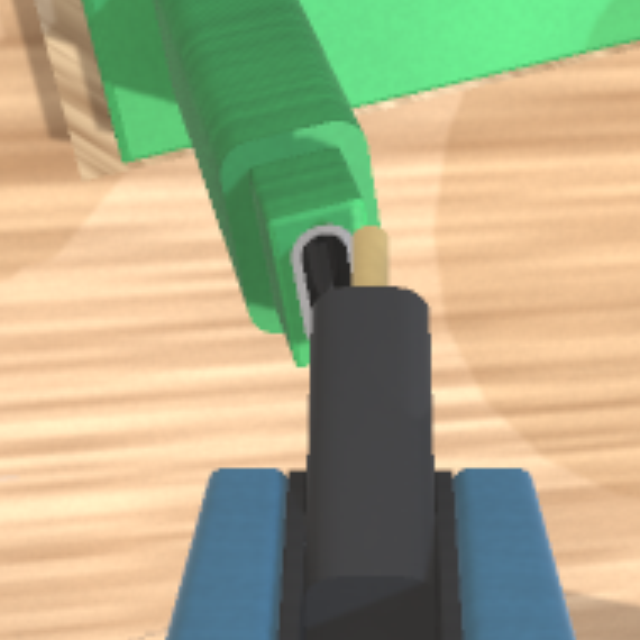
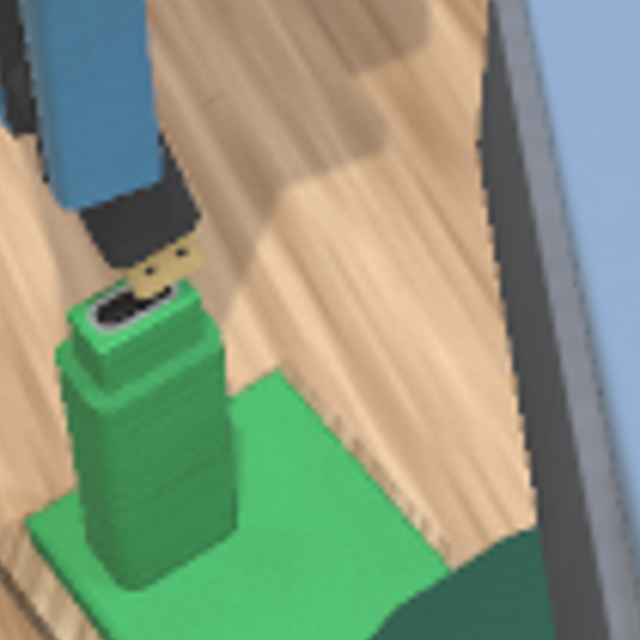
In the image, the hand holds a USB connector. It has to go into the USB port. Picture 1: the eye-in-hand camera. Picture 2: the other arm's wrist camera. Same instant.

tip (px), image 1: (370, 269)
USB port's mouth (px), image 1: (330, 288)
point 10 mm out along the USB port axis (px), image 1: (362, 366)
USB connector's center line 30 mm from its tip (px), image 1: (370, 624)
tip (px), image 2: (171, 276)
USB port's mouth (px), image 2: (133, 301)
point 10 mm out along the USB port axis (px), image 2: (125, 242)
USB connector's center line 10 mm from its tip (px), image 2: (138, 211)
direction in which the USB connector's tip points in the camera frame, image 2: [0.34, 0.69, 0.64]
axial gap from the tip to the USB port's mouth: 4.1 mm
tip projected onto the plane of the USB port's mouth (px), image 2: (174, 300)
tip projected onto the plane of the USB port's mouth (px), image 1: (356, 238)
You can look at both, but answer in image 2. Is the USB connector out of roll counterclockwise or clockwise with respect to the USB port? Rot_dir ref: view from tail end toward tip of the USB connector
clockwise
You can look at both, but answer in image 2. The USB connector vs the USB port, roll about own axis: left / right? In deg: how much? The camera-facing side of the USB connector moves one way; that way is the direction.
left, 7°
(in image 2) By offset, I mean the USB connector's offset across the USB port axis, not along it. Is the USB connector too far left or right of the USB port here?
right
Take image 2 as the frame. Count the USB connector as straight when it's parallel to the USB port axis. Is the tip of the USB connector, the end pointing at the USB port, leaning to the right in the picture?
Yes
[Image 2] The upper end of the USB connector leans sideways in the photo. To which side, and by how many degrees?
Left, 15°
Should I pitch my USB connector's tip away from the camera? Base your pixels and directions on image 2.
Yes.
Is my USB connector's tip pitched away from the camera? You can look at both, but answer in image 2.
No.
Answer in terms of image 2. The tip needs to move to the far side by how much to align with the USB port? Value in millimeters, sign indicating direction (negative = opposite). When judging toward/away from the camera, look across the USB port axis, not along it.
0.5
